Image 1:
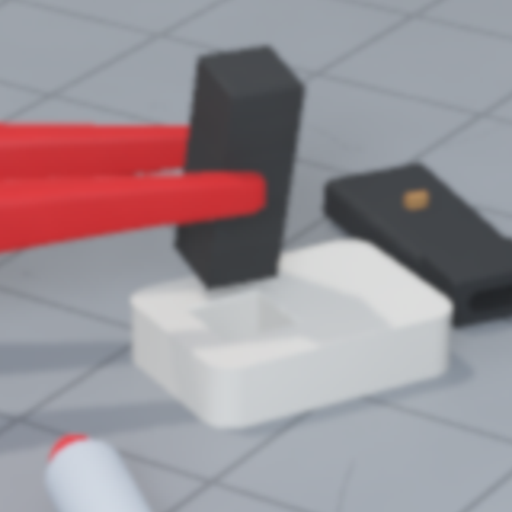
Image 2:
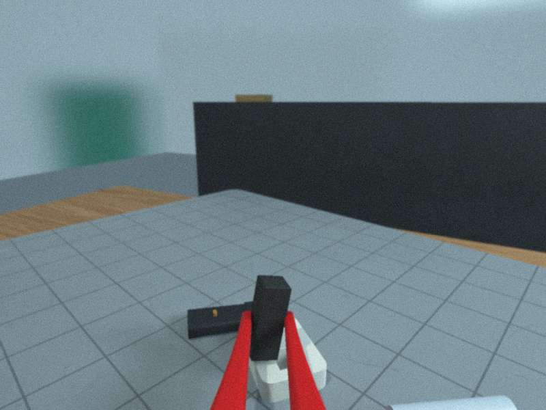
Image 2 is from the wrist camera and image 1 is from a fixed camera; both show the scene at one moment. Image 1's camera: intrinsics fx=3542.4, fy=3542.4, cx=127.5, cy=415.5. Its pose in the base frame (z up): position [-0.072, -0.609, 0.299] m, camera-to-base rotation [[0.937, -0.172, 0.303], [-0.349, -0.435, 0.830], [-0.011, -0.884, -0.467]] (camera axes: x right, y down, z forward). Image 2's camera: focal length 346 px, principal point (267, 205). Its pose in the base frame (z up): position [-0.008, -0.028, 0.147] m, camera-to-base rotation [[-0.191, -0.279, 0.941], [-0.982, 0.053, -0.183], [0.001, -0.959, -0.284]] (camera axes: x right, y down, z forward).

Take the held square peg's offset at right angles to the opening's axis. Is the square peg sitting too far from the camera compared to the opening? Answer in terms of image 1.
Yes
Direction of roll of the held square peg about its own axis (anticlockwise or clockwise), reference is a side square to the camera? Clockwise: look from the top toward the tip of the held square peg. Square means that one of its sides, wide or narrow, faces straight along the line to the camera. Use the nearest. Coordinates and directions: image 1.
anticlockwise
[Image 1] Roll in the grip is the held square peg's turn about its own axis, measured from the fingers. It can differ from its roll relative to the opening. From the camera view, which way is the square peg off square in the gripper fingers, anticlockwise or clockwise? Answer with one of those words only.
anticlockwise
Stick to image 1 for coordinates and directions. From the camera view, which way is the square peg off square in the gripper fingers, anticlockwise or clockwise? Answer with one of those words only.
anticlockwise
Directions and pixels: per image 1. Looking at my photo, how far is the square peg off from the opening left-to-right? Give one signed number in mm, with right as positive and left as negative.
-3.3 mm
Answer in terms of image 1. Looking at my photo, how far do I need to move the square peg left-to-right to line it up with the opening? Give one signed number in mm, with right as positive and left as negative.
+3.3 mm
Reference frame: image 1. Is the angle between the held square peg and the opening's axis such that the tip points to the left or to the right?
left
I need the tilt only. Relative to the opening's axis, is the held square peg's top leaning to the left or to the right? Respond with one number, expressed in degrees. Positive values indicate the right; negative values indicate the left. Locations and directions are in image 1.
+6
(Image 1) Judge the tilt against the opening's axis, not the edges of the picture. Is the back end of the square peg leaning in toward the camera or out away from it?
toward
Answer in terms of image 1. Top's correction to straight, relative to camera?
9° away from the camera.
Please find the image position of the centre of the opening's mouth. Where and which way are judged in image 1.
(242, 315)
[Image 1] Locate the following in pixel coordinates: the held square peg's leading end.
(224, 265)
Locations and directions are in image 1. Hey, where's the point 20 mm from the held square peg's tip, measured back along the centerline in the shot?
(237, 175)
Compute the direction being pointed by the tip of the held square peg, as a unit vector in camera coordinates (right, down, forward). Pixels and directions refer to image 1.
[-0.10, 0.80, 0.60]
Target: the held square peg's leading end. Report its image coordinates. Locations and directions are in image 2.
(260, 352)
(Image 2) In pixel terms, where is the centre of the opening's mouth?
(288, 357)
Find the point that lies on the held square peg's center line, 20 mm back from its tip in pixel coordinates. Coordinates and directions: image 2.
(266, 320)
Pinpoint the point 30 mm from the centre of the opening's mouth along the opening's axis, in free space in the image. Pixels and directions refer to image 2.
(289, 309)
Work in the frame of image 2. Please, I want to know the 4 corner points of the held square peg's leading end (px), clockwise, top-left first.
(246, 345), (269, 345), (275, 360), (251, 361)
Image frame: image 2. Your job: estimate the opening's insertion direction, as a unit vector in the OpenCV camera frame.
[0.00, 0.96, 0.28]
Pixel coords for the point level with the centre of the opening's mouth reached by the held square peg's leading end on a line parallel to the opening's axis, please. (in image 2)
(260, 357)
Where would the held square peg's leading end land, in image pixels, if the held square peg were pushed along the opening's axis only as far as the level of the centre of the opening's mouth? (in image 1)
(224, 280)
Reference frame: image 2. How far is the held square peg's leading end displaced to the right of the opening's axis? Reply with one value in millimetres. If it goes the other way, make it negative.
-15.1
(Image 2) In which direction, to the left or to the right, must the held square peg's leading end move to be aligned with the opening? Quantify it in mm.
right, 15.1 mm
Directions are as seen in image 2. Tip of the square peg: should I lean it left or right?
Right.
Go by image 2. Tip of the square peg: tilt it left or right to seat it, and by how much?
Right by 10°
